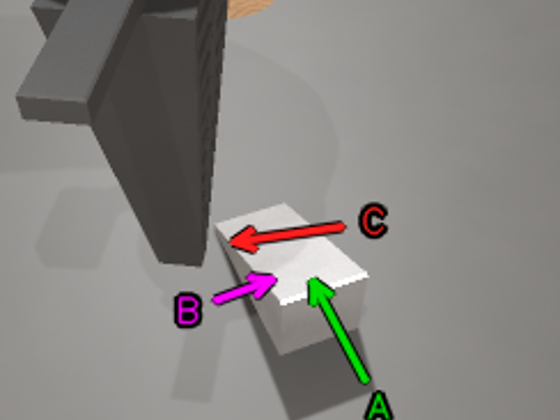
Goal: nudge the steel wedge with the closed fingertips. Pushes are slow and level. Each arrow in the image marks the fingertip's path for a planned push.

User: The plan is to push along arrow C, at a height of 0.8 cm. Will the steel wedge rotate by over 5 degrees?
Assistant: Yes
